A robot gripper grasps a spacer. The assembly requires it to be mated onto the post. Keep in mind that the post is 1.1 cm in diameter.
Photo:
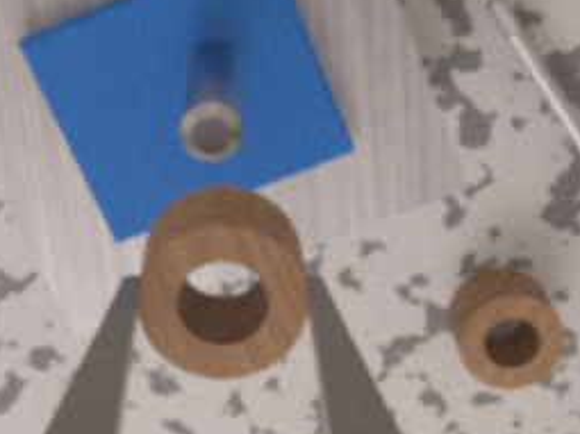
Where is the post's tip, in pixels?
(211, 136)
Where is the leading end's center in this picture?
(222, 258)
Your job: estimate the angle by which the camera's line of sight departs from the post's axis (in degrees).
18.8 deg
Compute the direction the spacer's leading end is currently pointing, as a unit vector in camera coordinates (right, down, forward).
[0.00, -0.34, 0.94]
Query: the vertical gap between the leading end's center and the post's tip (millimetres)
0 mm
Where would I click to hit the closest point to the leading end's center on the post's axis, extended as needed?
(211, 136)
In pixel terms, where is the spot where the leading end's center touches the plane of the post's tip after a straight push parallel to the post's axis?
(222, 257)
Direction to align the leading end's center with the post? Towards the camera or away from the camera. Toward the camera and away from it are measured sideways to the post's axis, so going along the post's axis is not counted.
Towards
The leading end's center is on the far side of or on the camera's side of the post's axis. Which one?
Far side
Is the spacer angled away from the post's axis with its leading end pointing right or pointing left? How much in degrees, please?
0.0 deg
